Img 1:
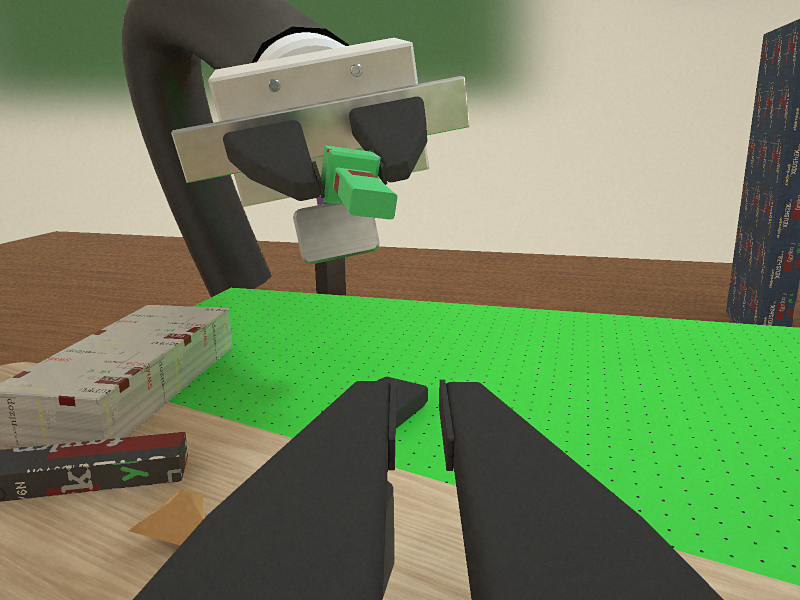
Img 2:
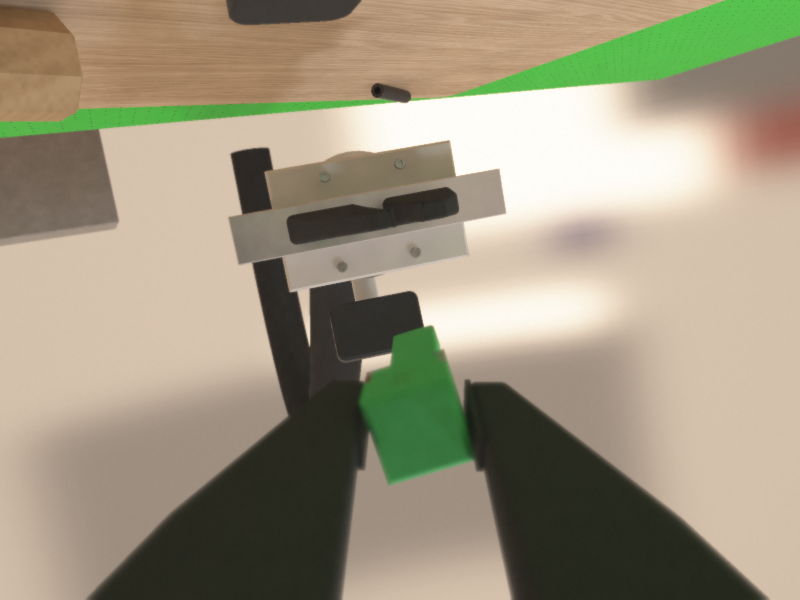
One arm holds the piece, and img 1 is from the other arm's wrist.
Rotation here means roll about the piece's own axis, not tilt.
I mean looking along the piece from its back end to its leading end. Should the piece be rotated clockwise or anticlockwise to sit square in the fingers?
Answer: Clockwise
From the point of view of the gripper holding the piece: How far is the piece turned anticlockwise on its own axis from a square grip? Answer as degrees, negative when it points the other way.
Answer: 19
